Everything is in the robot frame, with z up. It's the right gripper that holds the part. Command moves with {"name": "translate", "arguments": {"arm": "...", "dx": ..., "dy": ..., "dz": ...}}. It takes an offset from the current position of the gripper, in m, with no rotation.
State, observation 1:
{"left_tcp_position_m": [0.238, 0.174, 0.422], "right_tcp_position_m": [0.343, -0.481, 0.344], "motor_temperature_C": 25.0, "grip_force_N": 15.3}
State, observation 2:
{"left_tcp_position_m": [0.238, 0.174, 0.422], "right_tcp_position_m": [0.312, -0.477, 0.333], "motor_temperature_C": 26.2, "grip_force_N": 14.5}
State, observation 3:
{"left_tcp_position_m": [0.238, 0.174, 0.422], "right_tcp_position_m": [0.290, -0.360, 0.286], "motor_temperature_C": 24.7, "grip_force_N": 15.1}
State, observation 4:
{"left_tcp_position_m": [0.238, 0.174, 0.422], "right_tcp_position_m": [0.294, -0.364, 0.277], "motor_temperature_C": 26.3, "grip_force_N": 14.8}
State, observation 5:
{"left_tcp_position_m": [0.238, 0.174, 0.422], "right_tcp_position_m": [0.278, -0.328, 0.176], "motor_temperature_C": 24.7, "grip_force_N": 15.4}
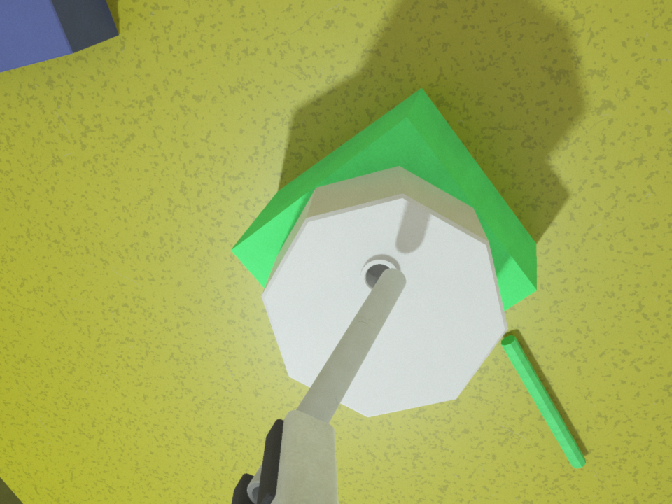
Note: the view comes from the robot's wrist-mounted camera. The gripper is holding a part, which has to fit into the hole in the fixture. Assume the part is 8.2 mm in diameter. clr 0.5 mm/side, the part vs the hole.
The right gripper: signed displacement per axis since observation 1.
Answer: [-0.065, 0.153, -0.168]

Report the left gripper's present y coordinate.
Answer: 0.174 m
